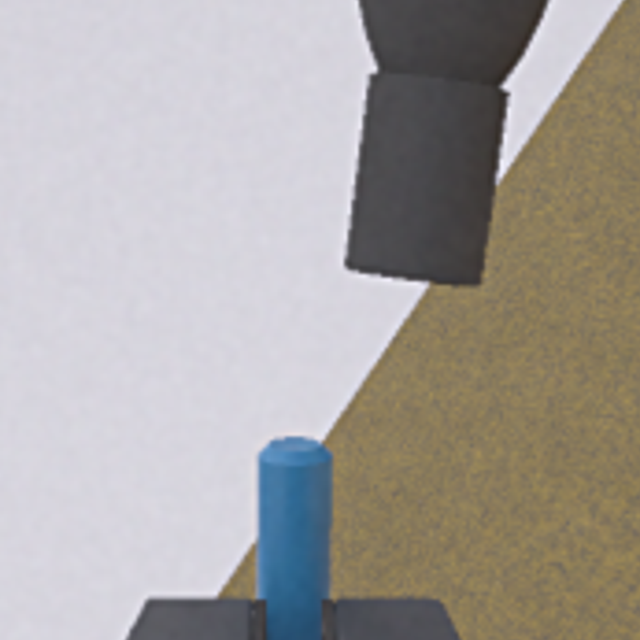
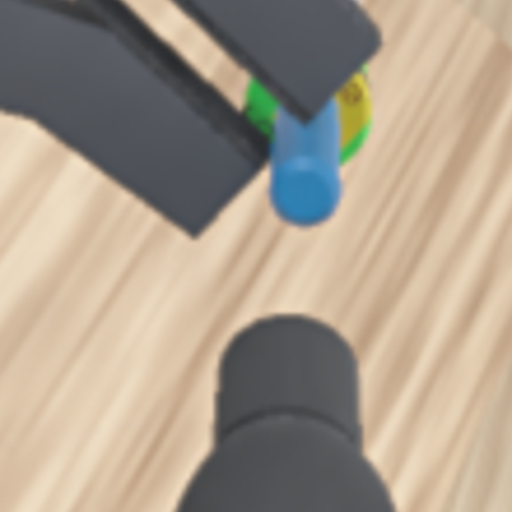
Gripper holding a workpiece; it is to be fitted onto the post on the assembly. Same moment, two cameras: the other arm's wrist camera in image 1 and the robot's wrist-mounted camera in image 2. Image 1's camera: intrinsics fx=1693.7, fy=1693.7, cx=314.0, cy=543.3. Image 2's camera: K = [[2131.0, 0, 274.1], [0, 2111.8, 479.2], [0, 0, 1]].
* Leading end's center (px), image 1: (412, 278)
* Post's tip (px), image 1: (294, 443)
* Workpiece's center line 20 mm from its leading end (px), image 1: (448, 15)
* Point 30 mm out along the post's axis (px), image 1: (296, 37)
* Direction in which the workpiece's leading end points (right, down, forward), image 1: [-0.13, 0.97, 0.20]
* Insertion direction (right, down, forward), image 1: [-0.01, 0.95, 0.32]
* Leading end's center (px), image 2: (288, 375)
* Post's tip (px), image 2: (304, 194)
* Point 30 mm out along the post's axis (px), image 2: (301, 294)
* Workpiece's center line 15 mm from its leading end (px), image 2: (286, 472)
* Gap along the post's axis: 11.6 mm
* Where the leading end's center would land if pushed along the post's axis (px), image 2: (290, 332)
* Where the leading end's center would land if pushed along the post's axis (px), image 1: (408, 420)
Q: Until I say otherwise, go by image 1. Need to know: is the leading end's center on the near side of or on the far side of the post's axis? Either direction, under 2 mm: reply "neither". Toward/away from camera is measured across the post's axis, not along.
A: Far side
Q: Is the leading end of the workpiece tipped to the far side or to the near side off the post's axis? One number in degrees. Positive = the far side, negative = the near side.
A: -7.5
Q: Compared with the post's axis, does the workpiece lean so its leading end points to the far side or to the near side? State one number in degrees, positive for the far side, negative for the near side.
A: -7.5
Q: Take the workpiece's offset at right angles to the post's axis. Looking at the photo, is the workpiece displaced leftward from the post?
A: No
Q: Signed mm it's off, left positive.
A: -8.9 mm
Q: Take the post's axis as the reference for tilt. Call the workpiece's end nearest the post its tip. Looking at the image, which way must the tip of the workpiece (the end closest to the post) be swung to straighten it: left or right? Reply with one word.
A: right
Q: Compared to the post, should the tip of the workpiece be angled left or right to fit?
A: Right.
